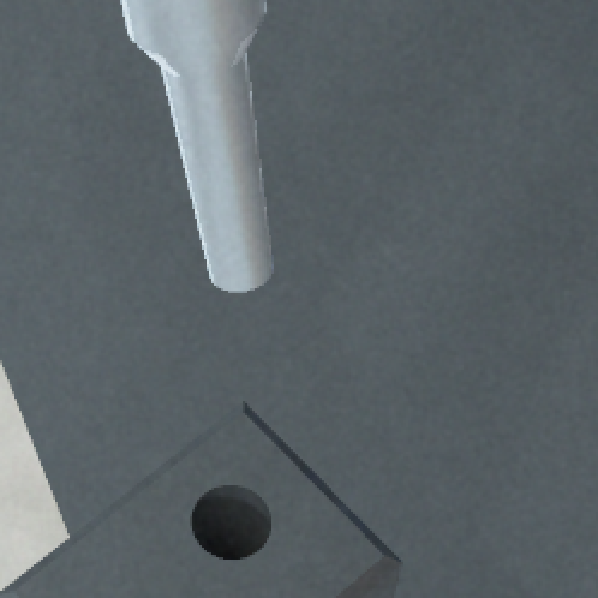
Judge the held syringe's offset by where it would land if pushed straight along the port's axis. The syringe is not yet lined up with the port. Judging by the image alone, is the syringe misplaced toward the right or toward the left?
Toward the left
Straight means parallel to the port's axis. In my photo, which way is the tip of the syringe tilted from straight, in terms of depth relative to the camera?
Toward the camera
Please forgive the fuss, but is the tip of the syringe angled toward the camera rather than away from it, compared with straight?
Yes
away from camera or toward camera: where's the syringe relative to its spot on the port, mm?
away from camera, 7.4 mm
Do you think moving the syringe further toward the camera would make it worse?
No
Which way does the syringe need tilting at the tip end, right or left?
Left
